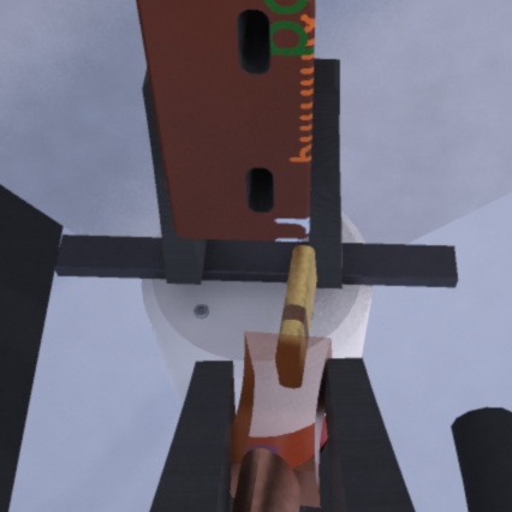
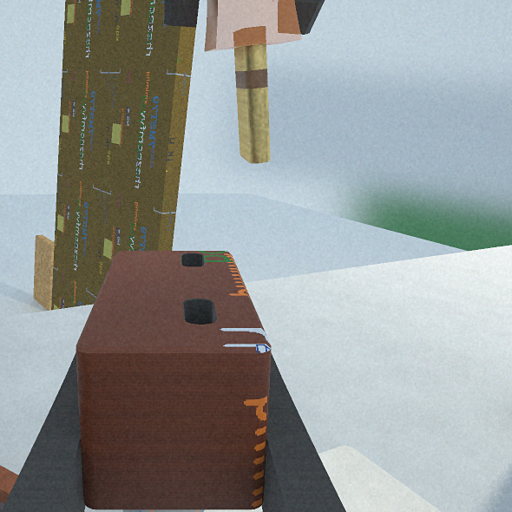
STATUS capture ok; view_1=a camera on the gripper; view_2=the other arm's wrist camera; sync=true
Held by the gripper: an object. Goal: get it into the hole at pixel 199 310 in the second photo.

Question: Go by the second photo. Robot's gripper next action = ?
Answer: Swing the object's tail end 5° right and 6° farther from the camera, pivoting on its tip. Twist it 4° clockwise, as seen from its tail end. Move the object 1.0 cm left and 1.0 cm closer to the camera. Then slide it straight in.
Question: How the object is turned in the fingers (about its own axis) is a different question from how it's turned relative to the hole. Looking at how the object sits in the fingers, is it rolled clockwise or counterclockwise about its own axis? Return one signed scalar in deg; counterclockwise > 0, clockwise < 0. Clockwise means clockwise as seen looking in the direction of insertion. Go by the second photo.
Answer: 4
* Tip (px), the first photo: (305, 263)
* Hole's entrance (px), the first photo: (260, 190)
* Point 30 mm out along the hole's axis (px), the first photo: (250, 288)
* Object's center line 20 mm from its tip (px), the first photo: (292, 350)
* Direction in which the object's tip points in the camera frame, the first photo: [0.13, -0.78, 0.61]
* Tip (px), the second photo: (254, 158)
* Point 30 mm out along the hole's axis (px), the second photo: (201, 162)
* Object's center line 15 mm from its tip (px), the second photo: (251, 82)
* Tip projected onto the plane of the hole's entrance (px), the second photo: (249, 296)
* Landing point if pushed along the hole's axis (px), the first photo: (308, 164)
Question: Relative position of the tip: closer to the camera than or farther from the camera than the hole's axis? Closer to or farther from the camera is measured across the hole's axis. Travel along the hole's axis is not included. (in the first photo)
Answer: Closer
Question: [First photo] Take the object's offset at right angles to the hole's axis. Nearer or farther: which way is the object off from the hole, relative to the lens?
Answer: Nearer
